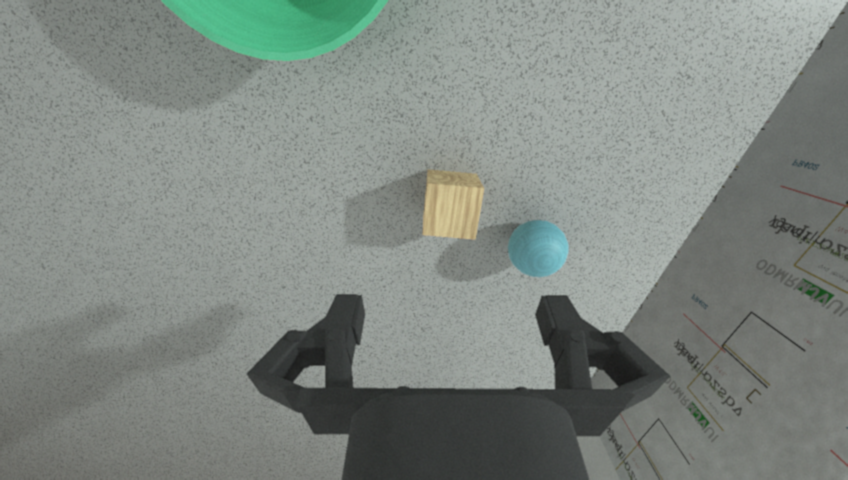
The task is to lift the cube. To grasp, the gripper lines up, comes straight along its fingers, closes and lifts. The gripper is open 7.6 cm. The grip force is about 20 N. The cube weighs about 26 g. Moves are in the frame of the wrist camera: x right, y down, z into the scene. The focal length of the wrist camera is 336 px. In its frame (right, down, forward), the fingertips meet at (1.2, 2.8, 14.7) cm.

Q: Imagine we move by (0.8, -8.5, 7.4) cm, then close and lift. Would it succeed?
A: No
